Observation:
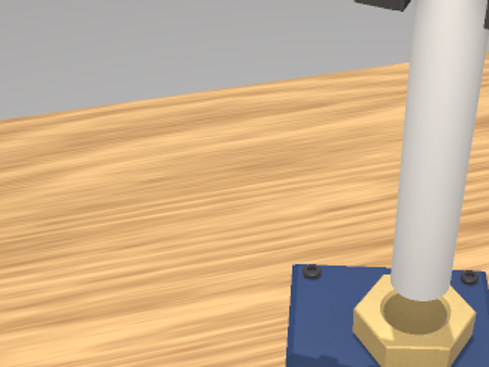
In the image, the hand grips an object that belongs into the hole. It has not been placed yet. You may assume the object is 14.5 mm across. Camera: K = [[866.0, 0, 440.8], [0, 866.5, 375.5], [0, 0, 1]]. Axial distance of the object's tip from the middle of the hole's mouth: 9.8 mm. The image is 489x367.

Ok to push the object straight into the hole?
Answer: Yes. It's lined up and straight, so slide it straight in.

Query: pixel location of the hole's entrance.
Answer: (415, 309)

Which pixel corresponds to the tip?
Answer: (420, 280)

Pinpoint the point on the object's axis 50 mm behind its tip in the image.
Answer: (443, 91)

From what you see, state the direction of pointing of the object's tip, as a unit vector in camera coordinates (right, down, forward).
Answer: [-0.11, 0.67, 0.73]

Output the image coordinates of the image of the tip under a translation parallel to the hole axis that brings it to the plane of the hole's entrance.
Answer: (416, 310)

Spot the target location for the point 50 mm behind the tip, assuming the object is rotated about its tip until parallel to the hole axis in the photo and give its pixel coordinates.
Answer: (442, 91)

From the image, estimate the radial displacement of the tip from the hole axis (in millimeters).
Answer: 0.4 mm
